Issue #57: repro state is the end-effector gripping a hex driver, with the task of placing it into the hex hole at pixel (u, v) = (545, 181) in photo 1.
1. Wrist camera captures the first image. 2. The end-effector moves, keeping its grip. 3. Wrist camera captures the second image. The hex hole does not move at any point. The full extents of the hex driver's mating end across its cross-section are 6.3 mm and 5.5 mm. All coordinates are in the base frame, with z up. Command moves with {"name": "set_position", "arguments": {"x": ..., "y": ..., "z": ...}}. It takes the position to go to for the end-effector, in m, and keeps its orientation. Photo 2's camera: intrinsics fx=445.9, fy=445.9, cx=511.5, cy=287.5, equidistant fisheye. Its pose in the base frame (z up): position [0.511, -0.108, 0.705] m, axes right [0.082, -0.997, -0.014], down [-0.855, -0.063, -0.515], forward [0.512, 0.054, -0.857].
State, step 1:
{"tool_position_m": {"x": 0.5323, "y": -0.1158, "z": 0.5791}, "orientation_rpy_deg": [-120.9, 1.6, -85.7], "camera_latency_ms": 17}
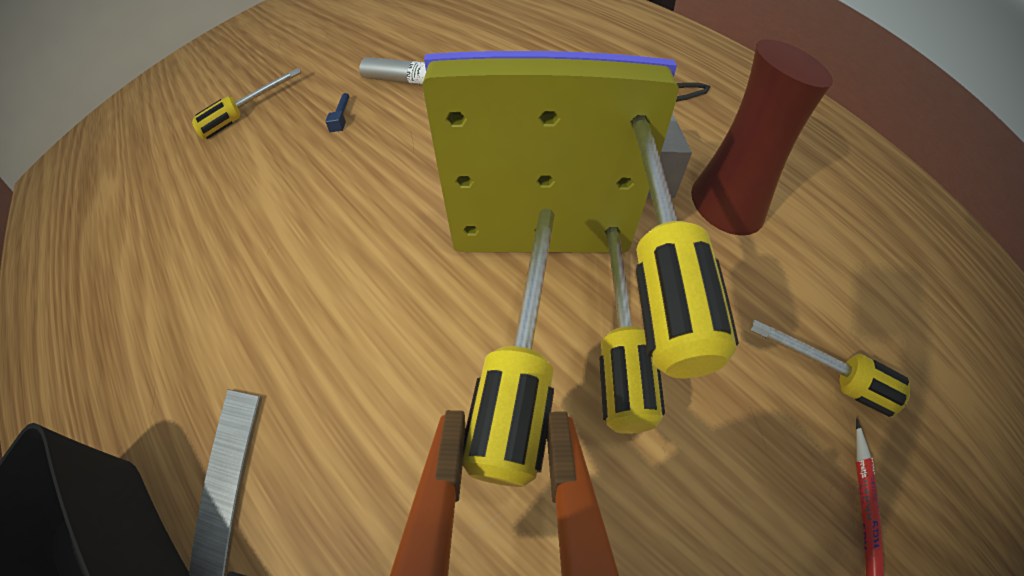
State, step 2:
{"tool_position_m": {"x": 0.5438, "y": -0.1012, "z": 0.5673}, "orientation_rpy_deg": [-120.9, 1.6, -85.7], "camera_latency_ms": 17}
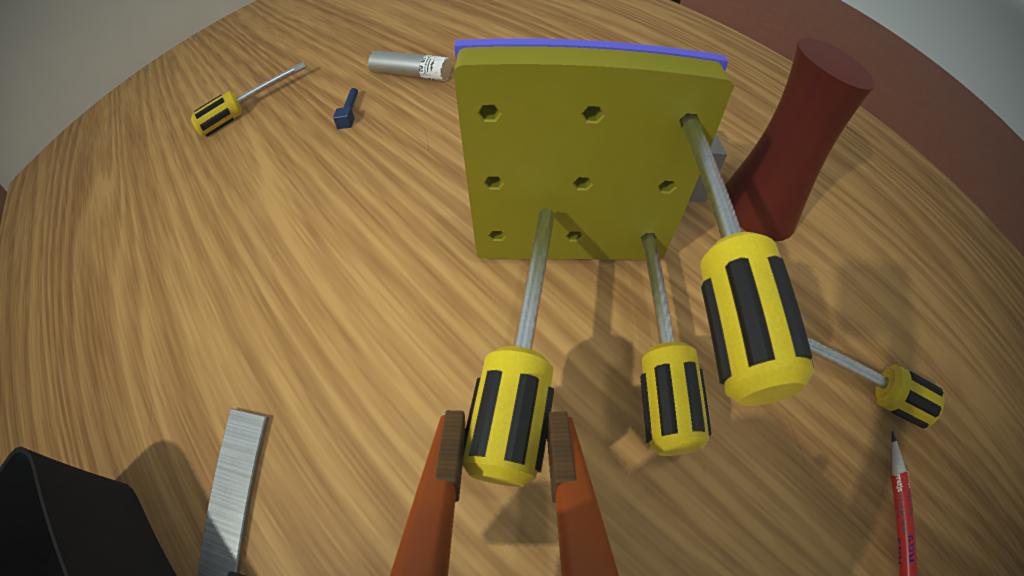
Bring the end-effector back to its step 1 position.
{"name": "set_position", "arguments": {"x": 0.5323, "y": -0.1158, "z": 0.5791}}
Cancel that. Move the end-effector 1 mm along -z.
{"name": "set_position", "arguments": {"x": 0.5438, "y": -0.1012, "z": 0.5663}}
